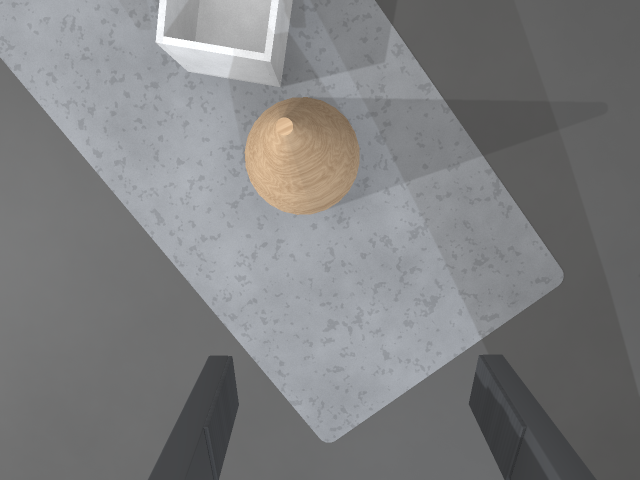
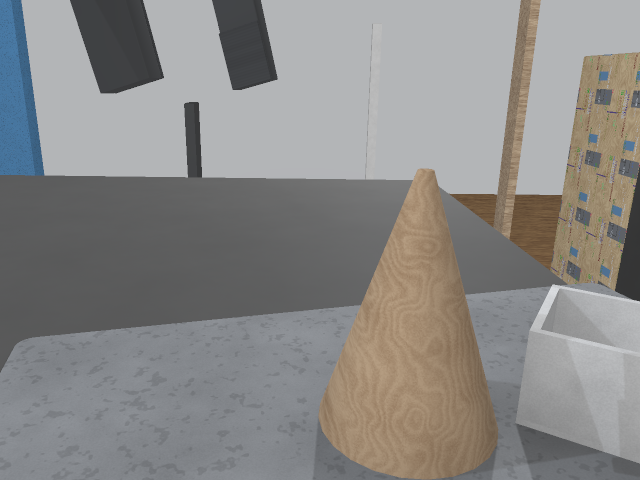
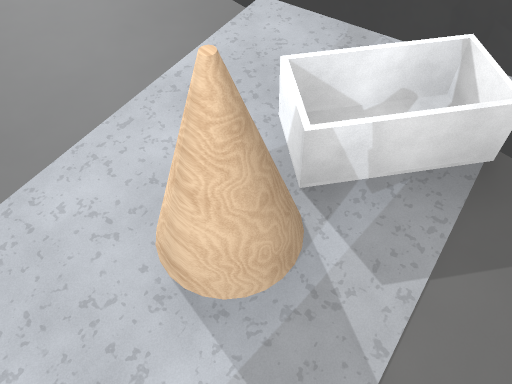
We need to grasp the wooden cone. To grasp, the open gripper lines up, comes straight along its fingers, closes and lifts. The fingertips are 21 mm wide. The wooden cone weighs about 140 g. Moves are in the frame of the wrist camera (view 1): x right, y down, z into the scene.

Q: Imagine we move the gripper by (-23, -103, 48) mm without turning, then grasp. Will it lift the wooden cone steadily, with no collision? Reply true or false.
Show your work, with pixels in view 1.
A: Open fingertips: (212, 122) and (379, 121)
Their height above the table: 87 mm
Way in: clear.
The fingers overlap it by 32 mm from their tips.
Width at the pads: 27 mm
Once gripped, the pads press on it about 20° from head-on.
Weight: about 140 g
Center of mass: (299, 152)
The pads can hold that.
Answer: true
